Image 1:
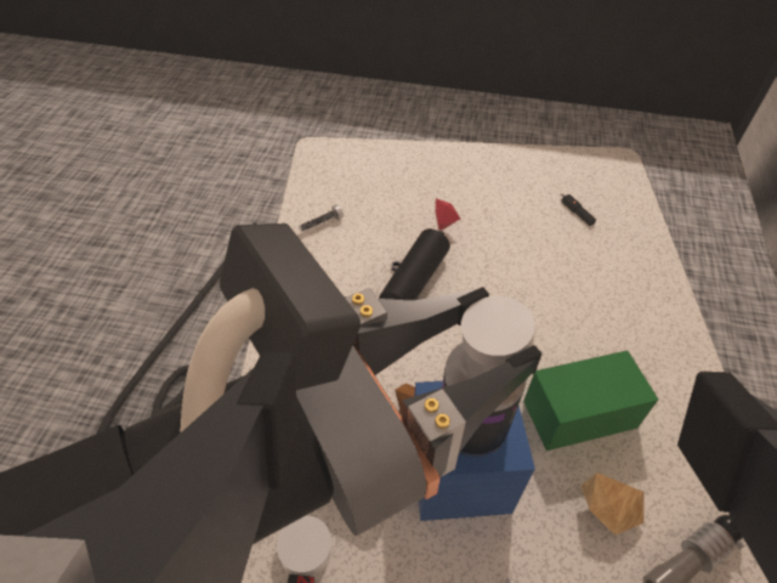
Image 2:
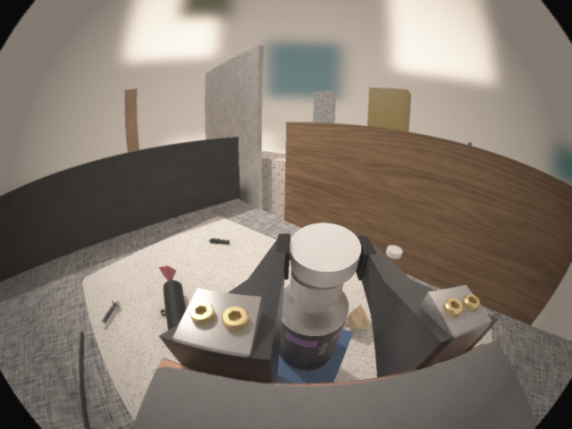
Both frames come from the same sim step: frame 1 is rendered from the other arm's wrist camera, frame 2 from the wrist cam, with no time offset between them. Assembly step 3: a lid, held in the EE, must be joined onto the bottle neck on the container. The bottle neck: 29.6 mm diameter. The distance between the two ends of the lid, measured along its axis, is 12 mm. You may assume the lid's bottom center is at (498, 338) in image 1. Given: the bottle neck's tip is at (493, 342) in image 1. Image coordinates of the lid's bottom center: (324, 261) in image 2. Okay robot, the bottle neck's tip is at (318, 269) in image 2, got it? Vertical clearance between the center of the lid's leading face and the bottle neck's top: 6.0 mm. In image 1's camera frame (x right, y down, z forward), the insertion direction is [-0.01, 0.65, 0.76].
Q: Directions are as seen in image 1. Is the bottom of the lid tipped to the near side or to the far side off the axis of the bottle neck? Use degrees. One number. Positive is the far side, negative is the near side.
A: 4
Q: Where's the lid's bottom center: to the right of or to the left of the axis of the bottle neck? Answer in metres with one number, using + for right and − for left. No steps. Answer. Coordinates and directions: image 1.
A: 0.002
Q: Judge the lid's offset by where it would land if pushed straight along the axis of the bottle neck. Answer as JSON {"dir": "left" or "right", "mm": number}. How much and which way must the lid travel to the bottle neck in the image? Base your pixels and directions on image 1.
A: {"dir": "left", "mm": 2}
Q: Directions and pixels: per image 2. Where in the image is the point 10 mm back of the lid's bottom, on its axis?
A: (325, 246)
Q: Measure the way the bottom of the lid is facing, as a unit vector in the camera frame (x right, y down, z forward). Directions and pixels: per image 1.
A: [0.16, 0.62, 0.77]
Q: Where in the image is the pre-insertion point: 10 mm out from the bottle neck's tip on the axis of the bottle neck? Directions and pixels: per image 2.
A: (320, 254)
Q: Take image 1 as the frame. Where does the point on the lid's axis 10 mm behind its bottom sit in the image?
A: (497, 326)
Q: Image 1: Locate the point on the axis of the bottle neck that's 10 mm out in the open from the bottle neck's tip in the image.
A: (496, 330)
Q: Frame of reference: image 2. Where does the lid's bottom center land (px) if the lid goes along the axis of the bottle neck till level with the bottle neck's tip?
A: (322, 269)
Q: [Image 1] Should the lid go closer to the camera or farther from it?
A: Farther
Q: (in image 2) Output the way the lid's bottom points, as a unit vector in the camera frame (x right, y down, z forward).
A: [0.05, 0.84, 0.54]
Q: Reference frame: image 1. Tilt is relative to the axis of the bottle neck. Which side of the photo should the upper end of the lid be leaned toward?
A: The right.
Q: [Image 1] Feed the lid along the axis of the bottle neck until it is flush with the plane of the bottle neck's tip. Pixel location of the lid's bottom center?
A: (496, 345)
